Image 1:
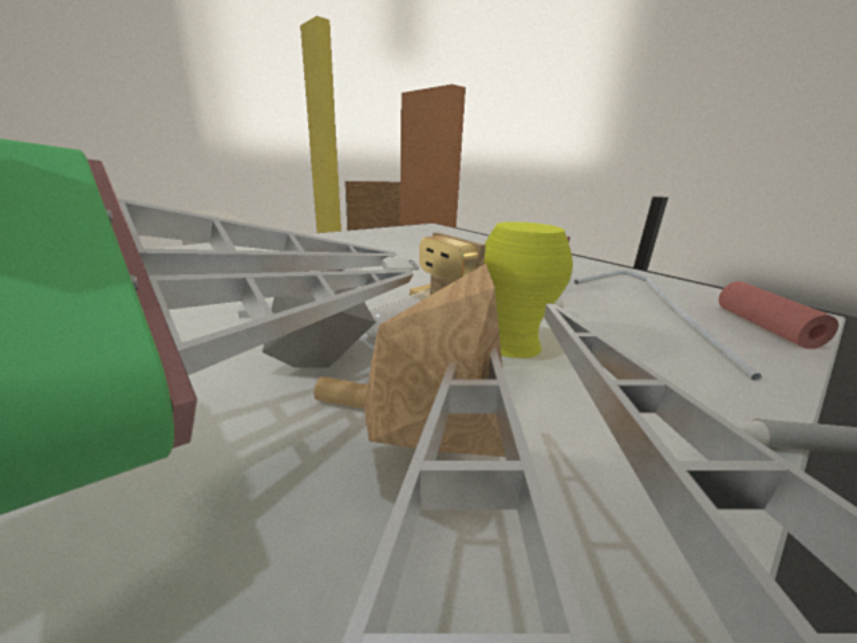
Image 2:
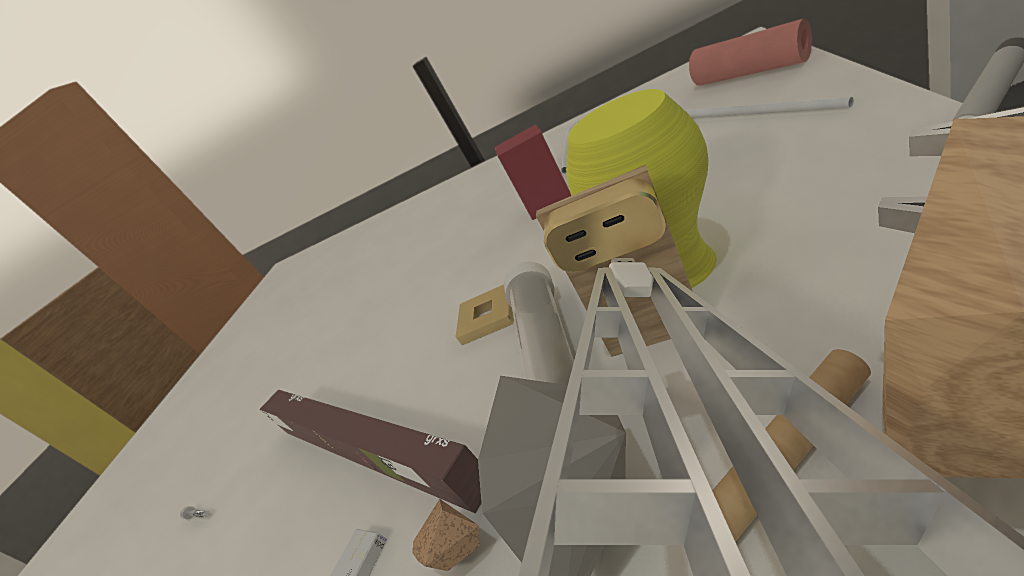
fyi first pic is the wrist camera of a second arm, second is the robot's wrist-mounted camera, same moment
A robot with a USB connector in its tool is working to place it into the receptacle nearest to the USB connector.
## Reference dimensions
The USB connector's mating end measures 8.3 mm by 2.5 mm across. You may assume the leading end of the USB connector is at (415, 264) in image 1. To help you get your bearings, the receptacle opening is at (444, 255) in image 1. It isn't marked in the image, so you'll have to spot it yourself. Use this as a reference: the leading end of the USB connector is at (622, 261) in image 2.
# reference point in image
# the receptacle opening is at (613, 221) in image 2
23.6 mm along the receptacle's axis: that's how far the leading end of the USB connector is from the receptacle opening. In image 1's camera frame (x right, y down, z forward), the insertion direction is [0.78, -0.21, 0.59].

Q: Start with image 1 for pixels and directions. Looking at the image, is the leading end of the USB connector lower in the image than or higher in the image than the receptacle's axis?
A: Lower
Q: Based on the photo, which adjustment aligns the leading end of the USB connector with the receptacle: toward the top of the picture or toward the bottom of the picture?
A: Up
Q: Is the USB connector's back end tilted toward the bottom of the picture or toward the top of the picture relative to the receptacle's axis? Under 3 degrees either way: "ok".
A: Up
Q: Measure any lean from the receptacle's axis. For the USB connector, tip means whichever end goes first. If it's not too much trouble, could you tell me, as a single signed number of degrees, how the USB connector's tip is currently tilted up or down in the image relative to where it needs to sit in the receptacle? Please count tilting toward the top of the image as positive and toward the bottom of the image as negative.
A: -5°
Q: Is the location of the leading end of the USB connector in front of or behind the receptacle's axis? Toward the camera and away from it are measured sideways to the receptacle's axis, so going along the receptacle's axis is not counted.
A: Behind
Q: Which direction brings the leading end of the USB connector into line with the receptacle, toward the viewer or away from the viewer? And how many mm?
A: Toward, 1.0 mm
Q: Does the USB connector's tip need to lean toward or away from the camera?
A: It needs to lean toward the camera.
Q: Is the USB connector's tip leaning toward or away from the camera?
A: It's leaning away from the camera.
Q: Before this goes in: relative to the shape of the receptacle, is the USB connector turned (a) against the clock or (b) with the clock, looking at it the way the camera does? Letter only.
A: b
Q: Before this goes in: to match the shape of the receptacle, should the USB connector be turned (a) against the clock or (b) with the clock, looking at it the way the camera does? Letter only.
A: a
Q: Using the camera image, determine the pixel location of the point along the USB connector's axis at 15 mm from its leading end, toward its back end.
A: (397, 265)
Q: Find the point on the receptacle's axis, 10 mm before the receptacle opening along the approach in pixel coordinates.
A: (432, 257)
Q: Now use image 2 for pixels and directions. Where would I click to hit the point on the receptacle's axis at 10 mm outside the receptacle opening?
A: (615, 234)
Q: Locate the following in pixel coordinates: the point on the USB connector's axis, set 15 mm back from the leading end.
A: (631, 279)
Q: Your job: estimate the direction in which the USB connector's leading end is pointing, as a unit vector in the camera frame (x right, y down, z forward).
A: [0.00, -0.44, 0.90]
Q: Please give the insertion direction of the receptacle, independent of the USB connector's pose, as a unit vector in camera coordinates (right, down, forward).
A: [0.06, -0.59, 0.81]
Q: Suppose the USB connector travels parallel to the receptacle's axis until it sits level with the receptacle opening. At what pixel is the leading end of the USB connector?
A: (616, 228)
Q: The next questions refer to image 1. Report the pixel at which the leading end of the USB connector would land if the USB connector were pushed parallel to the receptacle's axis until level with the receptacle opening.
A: (444, 260)
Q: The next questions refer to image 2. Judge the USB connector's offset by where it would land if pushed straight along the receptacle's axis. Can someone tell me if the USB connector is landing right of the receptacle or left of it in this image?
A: It's landing right of it.
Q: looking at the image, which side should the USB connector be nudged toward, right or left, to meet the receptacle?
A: left
